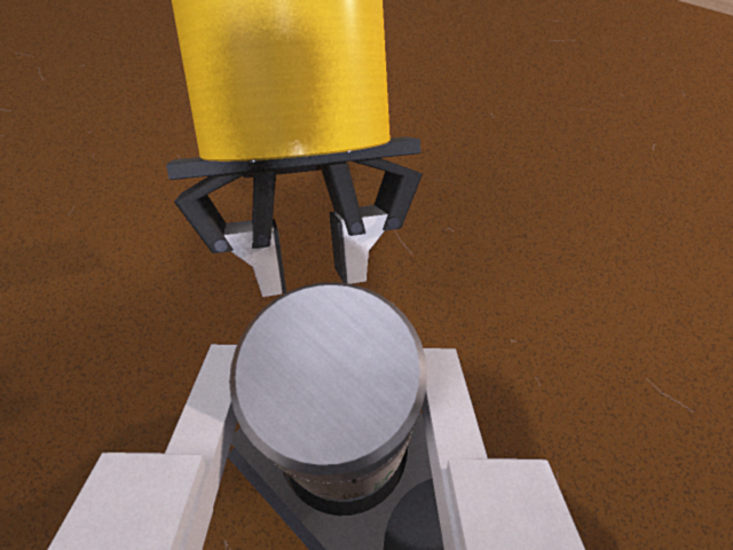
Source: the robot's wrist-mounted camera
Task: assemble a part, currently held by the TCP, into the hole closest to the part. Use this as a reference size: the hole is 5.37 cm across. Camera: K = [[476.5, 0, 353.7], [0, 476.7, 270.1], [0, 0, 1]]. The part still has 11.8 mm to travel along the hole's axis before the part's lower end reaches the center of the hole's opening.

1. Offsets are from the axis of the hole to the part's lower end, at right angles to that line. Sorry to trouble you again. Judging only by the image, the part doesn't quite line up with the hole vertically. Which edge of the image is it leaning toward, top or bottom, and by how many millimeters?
Top, 1.4 mm

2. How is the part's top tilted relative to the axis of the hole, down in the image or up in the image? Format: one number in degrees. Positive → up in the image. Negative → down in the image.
-1

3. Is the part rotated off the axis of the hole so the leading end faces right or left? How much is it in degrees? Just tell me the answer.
2° right

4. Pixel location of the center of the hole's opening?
(343, 443)

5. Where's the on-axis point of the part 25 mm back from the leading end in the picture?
(340, 419)

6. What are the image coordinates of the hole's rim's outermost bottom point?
(342, 515)

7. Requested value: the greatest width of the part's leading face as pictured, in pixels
118

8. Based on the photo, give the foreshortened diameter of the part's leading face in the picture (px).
112

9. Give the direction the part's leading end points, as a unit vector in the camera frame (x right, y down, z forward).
[0.03, 0.49, 0.87]

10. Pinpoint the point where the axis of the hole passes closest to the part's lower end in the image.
(343, 437)

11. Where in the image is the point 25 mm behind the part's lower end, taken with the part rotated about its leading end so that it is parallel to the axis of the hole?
(342, 417)

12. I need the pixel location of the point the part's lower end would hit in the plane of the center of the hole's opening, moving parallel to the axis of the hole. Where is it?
(343, 440)
